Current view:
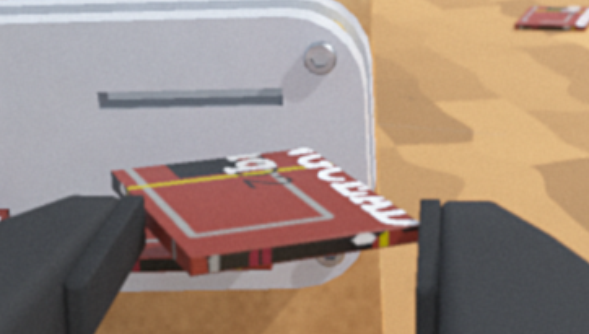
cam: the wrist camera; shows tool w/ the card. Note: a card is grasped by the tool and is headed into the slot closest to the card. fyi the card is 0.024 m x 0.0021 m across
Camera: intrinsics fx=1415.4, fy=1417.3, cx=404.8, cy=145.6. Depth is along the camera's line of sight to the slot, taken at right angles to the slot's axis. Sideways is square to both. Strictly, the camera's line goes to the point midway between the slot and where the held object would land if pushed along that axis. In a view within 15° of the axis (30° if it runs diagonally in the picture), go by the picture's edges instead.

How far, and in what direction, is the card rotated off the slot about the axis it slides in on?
2 degrees clockwise
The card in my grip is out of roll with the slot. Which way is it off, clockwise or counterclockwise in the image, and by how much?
Clockwise, by 2°.
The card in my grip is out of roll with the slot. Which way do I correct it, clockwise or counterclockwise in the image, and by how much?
Counterclockwise, by 2°.
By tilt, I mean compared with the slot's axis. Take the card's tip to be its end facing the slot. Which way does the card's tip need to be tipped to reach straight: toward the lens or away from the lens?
Toward the lens, by 16°.
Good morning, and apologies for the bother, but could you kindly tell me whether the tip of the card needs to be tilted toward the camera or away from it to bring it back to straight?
Toward
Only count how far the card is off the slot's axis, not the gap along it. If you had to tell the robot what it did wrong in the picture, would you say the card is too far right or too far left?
I'd say it's too far right.
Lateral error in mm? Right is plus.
7 mm
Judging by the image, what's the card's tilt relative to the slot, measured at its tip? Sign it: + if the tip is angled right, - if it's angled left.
-21°
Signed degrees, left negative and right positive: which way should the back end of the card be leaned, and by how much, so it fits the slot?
-21°
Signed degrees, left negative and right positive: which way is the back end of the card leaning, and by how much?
+21°
